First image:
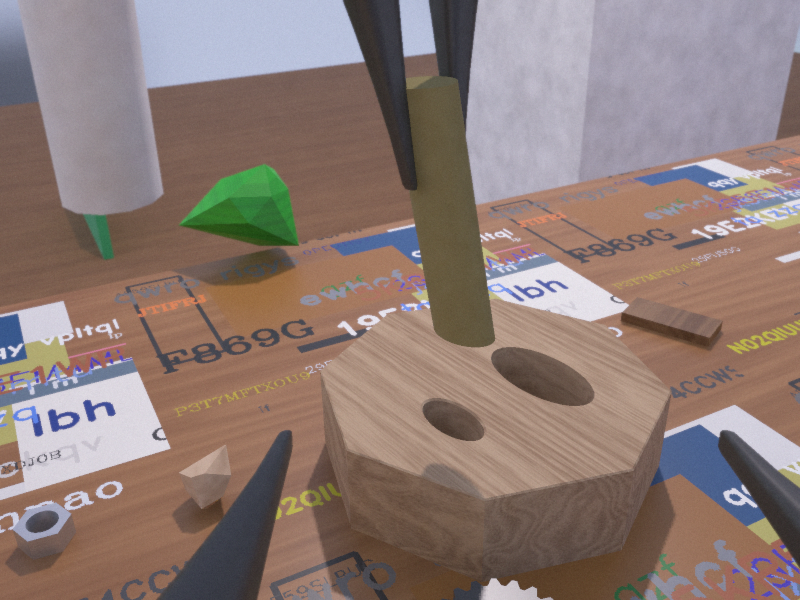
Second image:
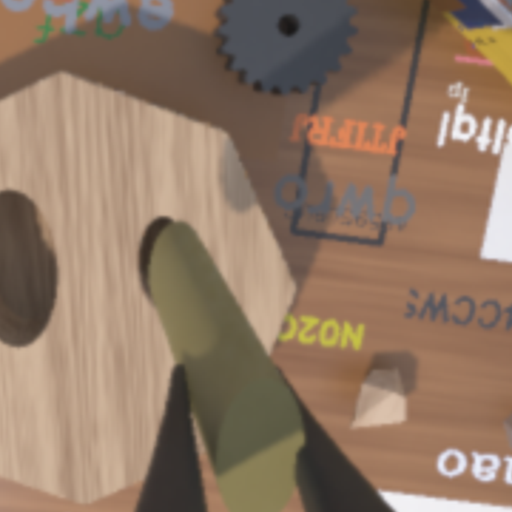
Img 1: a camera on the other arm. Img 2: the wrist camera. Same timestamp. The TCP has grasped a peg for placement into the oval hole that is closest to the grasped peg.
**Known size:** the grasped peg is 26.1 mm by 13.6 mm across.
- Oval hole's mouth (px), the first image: (452, 418)
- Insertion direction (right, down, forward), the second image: [0.01, -0.17, 0.99]
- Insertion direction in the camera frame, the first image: [0.02, 0.88, 0.47]
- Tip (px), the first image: (463, 332)
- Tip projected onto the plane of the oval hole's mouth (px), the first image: (461, 428)
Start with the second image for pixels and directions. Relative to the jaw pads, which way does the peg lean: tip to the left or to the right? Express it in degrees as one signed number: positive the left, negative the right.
5
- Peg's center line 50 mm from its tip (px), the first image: (438, 180)
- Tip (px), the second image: (177, 272)
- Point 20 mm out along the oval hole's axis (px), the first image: (453, 369)
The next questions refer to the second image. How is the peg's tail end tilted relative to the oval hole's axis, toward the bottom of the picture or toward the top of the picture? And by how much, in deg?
Down, 8 degrees
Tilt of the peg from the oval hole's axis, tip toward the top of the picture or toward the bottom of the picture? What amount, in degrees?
Up, 8 degrees
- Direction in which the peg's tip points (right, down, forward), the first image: [0.18, 0.89, 0.41]
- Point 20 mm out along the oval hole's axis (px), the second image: (168, 279)
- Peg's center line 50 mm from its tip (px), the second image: (221, 369)
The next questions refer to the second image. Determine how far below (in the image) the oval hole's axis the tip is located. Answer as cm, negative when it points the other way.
-0.59
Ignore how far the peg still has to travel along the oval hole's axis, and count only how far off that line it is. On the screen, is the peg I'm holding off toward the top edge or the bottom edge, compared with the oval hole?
top
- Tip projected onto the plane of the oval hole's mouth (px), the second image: (168, 243)
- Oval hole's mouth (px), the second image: (164, 263)
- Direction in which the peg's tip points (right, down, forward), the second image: [-0.09, -0.31, 0.95]
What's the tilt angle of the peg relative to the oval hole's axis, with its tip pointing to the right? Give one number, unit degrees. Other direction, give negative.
-6
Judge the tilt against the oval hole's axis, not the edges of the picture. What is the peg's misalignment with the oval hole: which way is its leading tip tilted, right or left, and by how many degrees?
Left, 6 degrees
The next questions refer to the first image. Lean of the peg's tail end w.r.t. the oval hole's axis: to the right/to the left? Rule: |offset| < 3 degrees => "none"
Left
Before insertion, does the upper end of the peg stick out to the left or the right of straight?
left
